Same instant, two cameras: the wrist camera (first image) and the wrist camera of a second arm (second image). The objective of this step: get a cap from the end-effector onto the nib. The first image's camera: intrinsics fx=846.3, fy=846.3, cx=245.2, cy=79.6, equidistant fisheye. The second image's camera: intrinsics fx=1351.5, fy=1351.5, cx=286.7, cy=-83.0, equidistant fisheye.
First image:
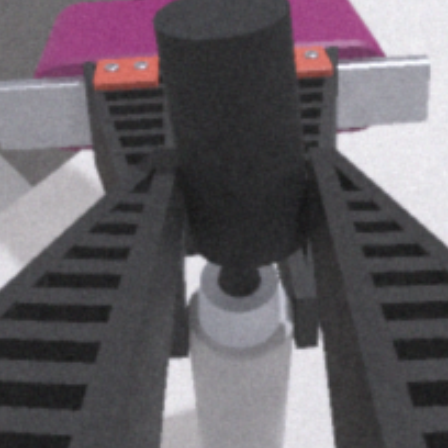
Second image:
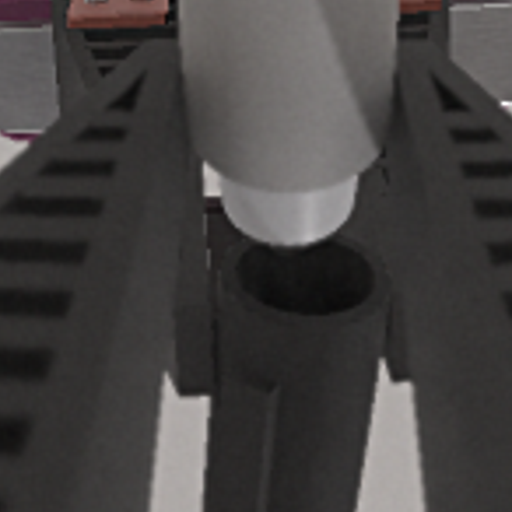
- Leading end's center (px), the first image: (250, 232)

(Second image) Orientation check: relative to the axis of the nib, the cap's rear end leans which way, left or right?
Left

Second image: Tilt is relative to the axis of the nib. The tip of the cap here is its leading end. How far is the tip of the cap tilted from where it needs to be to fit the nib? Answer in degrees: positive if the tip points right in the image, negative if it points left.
+5°
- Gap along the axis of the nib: 6.4 mm
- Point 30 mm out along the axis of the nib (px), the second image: (287, 388)
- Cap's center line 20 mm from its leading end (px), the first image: (236, 128)
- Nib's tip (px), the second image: (287, 238)
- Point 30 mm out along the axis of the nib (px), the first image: (236, 133)
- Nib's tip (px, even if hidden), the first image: (238, 255)
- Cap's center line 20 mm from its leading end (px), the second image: (291, 405)

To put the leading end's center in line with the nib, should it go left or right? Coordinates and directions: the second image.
Left

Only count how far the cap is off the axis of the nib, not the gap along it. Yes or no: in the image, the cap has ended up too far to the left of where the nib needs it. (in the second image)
No
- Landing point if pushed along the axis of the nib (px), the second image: (306, 238)
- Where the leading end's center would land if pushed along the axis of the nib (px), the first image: (250, 255)
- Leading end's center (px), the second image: (305, 273)

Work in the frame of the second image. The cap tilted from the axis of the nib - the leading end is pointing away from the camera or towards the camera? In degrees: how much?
16 degrees away

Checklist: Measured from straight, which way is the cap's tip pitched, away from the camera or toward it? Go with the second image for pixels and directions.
The tip is pitched 16° away from the camera.

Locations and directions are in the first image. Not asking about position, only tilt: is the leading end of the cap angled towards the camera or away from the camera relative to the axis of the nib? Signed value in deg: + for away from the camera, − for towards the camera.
-16
